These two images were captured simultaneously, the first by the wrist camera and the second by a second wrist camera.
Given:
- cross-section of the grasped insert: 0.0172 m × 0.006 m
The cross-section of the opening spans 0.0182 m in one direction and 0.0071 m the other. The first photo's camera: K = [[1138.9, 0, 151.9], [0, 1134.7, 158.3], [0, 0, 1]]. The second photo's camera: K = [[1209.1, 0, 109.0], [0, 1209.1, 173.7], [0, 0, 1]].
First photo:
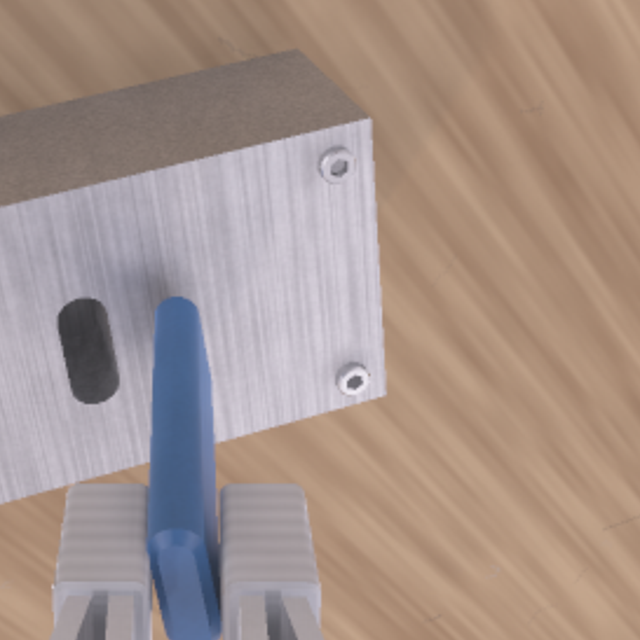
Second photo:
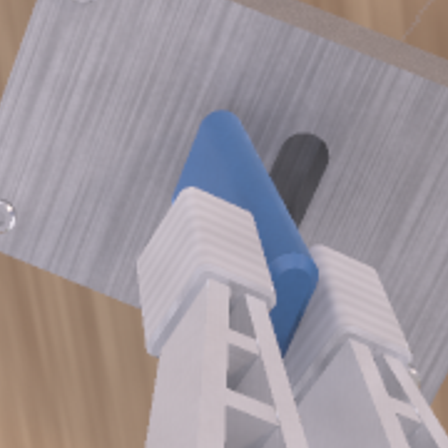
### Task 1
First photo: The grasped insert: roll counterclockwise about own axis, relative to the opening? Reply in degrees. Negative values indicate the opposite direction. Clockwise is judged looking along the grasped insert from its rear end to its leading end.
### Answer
+2
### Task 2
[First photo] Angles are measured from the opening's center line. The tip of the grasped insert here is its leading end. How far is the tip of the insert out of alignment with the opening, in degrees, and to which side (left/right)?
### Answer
14 degrees, right
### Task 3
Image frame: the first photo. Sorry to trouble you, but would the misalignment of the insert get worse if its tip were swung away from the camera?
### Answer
Yes
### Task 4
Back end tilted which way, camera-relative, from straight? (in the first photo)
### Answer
Toward the camera.
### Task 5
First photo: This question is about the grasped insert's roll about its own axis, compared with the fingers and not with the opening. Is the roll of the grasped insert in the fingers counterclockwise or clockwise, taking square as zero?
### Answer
counterclockwise
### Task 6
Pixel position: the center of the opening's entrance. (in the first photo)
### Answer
(89, 352)
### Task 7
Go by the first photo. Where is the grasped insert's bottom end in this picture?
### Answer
(183, 344)
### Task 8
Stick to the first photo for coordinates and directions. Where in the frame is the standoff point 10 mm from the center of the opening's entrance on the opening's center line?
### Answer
(103, 395)
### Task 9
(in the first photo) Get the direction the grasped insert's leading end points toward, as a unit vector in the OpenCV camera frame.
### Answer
[0.02, -0.43, 0.90]
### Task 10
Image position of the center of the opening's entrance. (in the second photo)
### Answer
(288, 191)
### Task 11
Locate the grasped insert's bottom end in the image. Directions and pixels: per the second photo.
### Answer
(205, 162)
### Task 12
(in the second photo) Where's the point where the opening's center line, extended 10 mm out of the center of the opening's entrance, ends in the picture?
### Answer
(288, 212)
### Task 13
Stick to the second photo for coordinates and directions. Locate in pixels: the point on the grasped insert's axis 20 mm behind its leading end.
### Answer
(230, 224)
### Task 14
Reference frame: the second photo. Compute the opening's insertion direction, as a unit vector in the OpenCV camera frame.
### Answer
[0.14, -0.28, 0.95]
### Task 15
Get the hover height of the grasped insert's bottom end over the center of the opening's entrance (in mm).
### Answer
3
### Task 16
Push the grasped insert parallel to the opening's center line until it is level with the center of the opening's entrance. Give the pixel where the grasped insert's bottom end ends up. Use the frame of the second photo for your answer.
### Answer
(206, 156)
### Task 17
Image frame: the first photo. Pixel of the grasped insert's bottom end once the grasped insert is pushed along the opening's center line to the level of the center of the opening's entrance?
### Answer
(177, 330)
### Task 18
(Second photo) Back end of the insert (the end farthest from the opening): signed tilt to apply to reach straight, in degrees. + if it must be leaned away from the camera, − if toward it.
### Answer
-7°
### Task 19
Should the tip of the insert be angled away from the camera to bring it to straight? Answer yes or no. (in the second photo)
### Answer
yes
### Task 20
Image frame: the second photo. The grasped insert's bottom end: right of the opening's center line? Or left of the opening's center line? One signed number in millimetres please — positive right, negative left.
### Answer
-12
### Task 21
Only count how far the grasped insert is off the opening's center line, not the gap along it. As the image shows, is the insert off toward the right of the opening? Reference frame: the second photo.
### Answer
No
